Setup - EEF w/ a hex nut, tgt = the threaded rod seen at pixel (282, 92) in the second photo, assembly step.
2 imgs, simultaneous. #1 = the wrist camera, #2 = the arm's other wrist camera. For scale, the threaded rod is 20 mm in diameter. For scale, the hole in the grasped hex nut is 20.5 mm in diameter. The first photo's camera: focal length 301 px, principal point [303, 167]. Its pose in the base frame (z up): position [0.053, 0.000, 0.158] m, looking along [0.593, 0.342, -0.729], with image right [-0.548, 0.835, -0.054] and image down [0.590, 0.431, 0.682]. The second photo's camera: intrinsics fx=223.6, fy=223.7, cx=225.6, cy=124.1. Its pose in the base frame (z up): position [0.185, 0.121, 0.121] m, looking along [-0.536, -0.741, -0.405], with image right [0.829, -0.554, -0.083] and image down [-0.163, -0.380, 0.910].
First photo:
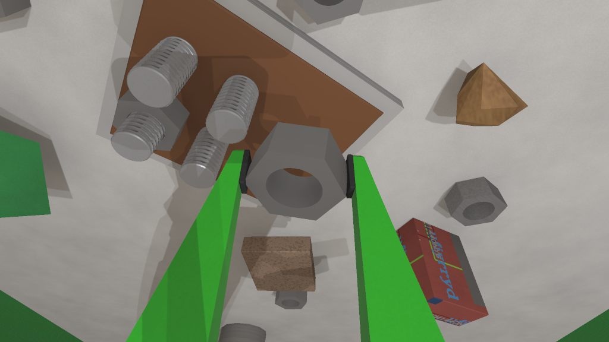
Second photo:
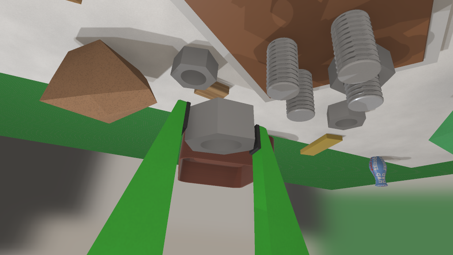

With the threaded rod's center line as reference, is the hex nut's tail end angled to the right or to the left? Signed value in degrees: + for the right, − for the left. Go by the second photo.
4

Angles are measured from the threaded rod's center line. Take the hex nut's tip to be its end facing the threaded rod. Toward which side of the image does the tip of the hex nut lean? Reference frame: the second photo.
Left

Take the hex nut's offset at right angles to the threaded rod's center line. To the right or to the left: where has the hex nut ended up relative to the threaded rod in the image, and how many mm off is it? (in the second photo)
To the left, 33.5 mm

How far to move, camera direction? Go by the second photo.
14.5 mm away from the camera.

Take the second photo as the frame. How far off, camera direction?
14.5 mm too close to the camera.
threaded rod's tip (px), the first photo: [226, 128]
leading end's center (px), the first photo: [301, 158]
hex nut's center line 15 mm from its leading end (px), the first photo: [294, 185]
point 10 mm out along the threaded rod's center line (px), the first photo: [220, 141]
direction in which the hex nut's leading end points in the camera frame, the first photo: [0.15, -0.67, 0.73]
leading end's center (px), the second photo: [221, 113]
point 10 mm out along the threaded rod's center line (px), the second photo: [283, 107]
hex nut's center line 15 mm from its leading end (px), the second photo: [221, 141]
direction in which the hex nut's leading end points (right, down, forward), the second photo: [0.00, -0.93, 0.37]
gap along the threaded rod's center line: 22.9 mm
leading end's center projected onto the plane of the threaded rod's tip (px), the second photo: [225, 77]
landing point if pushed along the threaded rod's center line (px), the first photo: [304, 124]
